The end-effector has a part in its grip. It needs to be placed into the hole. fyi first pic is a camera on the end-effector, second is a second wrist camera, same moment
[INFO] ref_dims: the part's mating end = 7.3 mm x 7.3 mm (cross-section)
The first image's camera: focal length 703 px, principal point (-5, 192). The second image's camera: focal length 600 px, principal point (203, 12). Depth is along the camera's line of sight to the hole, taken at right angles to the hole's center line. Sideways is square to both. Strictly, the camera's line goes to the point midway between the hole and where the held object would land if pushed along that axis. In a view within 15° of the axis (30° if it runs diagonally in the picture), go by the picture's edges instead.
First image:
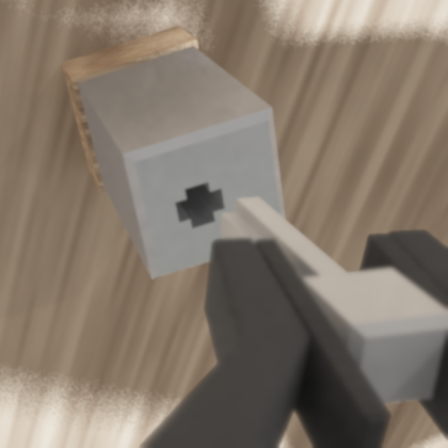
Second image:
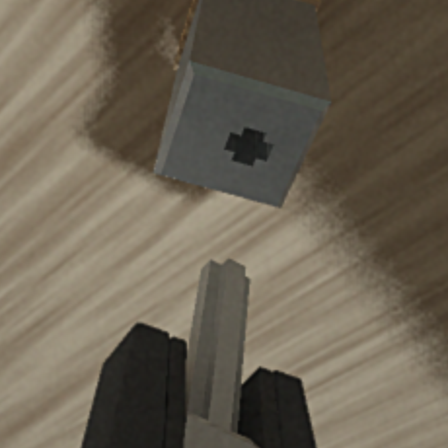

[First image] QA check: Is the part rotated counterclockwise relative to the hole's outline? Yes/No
No
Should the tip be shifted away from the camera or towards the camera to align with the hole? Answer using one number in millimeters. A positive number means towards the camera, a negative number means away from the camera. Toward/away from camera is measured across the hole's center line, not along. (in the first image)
-8.0
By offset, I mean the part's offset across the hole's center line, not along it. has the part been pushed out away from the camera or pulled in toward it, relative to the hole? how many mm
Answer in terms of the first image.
pulled in toward the camera, 8.0 mm
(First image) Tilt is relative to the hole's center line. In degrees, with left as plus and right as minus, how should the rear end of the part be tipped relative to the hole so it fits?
+4°
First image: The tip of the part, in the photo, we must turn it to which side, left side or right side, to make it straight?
right
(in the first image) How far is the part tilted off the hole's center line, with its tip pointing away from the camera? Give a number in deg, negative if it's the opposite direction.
3
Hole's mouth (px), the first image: (200, 205)
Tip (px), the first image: (244, 220)
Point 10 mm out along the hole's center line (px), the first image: (221, 234)
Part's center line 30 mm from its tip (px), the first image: (368, 339)
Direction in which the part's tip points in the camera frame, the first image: [-0.11, -0.38, 0.92]
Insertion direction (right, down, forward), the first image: [-0.09, -0.45, 0.89]
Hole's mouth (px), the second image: (248, 147)
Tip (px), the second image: (225, 272)
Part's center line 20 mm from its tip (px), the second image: (208, 406)
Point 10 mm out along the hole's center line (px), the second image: (247, 185)
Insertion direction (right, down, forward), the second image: [0.09, -0.45, 0.89]
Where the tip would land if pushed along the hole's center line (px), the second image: (231, 181)
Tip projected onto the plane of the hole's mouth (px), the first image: (194, 160)
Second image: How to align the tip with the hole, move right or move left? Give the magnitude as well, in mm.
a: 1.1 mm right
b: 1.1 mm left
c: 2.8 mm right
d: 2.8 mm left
c
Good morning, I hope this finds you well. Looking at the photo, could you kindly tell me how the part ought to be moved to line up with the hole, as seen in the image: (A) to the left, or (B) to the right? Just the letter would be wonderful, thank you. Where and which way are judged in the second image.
B
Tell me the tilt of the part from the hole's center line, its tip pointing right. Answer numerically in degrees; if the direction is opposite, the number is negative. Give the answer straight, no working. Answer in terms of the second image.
3
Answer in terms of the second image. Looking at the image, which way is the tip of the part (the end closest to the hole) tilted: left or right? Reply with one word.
right
